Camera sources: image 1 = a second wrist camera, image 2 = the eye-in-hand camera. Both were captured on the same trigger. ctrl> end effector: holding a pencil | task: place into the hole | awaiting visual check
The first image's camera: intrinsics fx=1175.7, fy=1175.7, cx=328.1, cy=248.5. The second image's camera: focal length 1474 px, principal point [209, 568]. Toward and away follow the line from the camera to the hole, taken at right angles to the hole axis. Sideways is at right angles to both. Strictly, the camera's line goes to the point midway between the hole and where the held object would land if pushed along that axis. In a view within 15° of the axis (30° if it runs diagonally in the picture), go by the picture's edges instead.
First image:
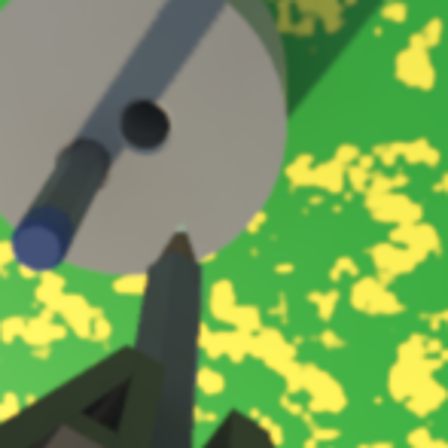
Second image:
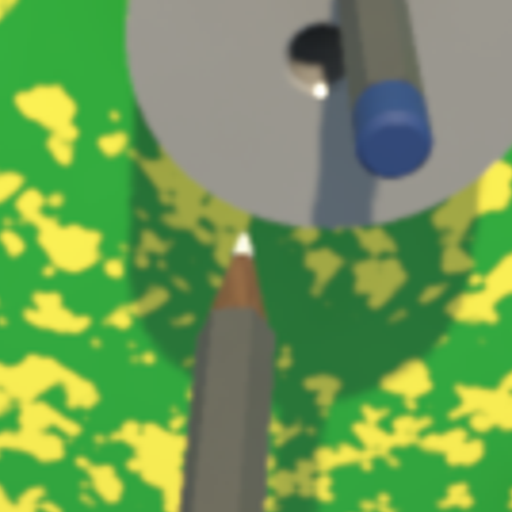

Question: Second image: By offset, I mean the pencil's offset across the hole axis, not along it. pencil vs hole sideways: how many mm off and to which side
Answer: 11.7 mm, left
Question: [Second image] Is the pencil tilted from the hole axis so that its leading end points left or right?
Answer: Right
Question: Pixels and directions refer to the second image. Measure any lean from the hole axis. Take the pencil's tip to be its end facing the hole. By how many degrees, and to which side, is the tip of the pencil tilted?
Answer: 3° to the right
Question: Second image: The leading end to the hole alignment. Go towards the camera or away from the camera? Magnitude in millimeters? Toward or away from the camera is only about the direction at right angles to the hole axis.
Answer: 0.2 mm towards
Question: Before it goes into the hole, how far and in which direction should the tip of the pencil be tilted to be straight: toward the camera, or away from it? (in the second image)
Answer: 2° toward the camera
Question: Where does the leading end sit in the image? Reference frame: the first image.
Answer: [181, 226]
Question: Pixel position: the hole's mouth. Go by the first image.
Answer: [144, 126]
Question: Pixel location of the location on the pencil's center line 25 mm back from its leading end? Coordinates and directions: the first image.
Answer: [173, 295]
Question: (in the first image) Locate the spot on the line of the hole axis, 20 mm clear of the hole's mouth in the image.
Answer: [131, 155]
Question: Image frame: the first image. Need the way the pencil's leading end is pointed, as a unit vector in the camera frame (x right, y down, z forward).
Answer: [-0.07, -0.40, 0.91]
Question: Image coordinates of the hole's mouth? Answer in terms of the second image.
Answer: [321, 58]
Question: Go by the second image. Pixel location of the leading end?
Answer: [243, 237]
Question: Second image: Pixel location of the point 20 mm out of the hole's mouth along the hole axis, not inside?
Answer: [329, 135]
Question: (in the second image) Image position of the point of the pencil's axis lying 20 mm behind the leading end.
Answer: [235, 336]
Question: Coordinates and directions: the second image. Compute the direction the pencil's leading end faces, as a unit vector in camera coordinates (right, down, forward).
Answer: [0.06, -0.72, 0.69]
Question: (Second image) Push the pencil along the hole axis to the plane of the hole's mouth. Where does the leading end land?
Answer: [239, 66]
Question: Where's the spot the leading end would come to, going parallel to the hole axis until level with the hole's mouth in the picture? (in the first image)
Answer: [199, 155]
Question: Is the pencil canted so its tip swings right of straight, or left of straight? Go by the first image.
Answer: Left
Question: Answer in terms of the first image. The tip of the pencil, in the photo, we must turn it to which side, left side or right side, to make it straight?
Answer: right
